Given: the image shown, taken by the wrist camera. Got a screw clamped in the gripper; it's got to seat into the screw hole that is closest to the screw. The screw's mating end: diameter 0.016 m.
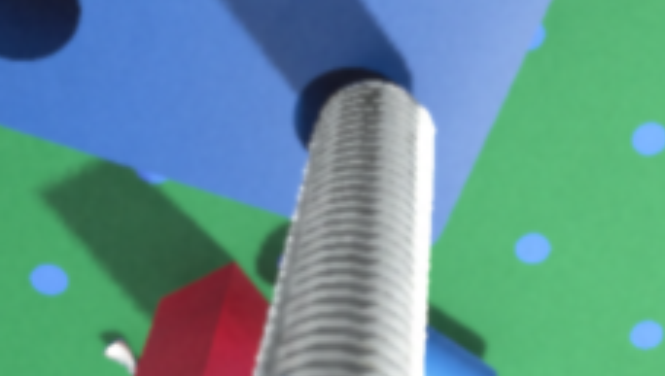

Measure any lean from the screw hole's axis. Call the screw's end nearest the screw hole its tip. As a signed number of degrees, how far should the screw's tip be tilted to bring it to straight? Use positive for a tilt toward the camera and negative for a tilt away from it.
+2°
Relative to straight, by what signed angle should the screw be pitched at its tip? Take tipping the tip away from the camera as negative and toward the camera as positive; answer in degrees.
+2°
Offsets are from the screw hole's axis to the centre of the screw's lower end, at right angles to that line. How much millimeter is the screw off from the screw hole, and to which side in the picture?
3.1 mm to the right
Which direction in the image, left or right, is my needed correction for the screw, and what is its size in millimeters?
Left, 3.1 mm
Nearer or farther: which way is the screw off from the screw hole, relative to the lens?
Nearer
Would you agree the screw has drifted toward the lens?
Yes
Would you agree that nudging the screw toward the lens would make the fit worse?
Yes
